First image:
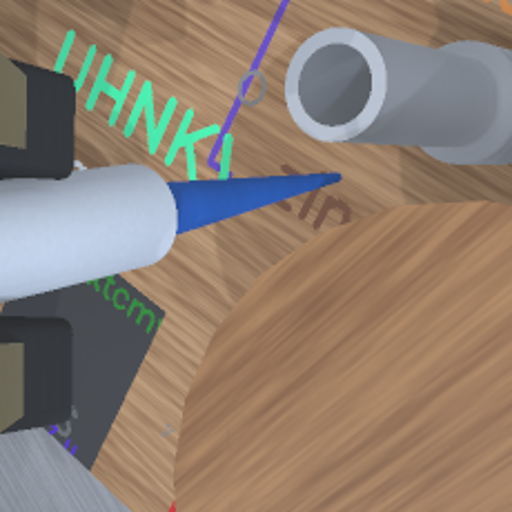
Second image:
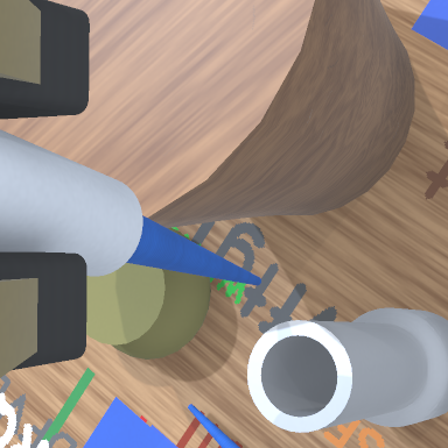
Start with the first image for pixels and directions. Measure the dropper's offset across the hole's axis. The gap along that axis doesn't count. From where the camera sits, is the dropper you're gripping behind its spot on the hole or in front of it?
In front

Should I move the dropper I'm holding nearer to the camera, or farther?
I should move it farther.

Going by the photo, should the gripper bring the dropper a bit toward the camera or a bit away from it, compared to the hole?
A bit away from the camera, 5.9 mm.

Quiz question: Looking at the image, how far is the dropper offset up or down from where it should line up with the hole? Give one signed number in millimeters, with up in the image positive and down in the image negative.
-12.8 mm

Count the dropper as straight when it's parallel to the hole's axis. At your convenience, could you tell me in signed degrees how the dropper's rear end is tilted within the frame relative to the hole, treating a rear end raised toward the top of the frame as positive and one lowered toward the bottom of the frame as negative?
-5°

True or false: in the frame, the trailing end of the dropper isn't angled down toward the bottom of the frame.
False
